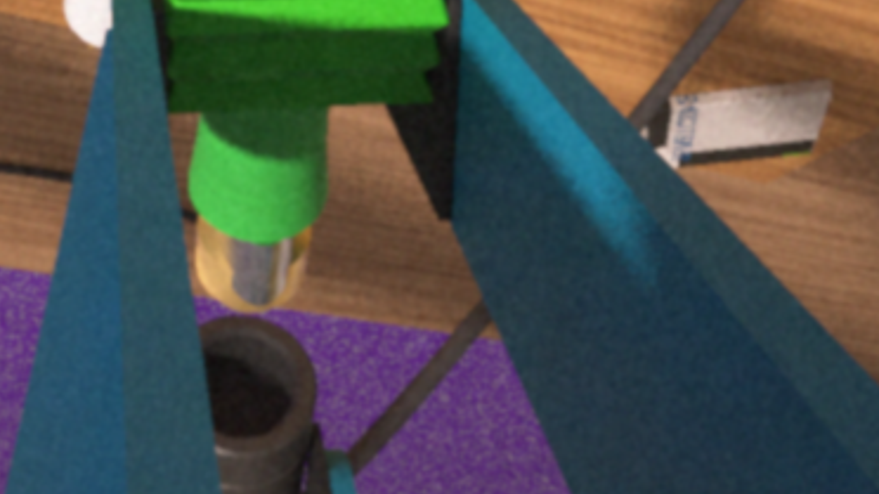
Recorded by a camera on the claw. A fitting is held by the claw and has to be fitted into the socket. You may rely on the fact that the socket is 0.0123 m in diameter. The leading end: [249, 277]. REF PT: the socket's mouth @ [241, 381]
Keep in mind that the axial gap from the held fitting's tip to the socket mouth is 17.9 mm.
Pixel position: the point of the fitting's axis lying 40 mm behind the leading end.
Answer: [273, 22]

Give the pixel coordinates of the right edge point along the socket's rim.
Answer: [295, 387]

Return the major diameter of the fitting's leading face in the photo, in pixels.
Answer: 81 px

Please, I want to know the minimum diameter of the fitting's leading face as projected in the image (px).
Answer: 70 px

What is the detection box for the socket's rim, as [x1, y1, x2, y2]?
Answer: [187, 332, 295, 433]

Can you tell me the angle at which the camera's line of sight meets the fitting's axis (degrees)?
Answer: 33 degrees

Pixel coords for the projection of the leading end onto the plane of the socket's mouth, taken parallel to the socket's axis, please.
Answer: [242, 363]

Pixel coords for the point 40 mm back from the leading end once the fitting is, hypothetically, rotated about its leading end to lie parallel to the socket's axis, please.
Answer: [271, 22]

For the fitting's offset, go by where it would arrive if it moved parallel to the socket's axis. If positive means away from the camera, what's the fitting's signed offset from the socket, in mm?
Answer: +2 mm

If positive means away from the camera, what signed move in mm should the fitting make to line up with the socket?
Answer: -2 mm
